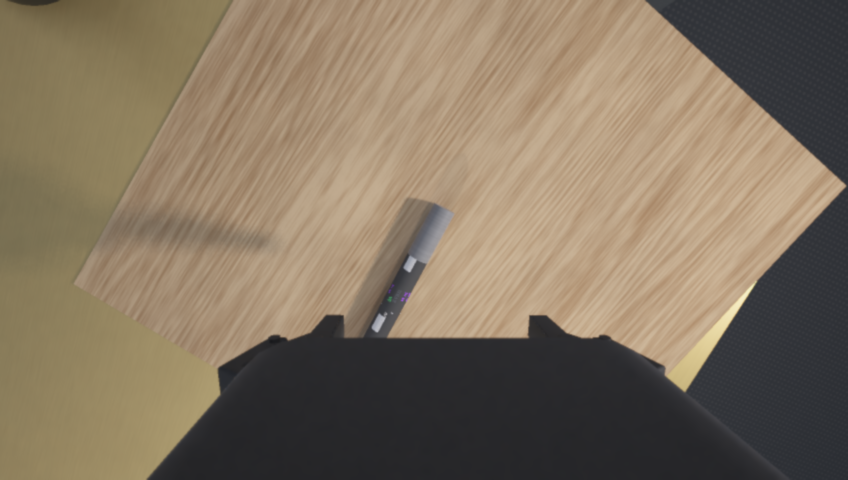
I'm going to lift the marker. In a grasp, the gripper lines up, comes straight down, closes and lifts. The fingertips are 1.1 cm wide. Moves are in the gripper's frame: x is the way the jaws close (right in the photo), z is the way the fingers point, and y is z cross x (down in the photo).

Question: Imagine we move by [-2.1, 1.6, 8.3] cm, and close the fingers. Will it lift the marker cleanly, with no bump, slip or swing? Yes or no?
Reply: No

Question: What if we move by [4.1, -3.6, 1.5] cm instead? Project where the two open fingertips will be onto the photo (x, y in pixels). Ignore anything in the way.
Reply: [430, 244] and [605, 245]

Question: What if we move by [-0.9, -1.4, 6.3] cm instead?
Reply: [349, 262] and [485, 262]

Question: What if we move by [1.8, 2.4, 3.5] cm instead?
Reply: [388, 338] and [537, 338]

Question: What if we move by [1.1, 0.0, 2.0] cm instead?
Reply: [371, 308] and [536, 309]

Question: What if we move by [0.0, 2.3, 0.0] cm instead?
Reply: [346, 368] and [524, 368]

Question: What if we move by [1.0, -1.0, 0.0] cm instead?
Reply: [364, 305] and [549, 305]

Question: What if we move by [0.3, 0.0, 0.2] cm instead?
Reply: [350, 323] and [532, 324]

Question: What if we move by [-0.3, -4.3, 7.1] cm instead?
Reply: [360, 214] and [495, 215]
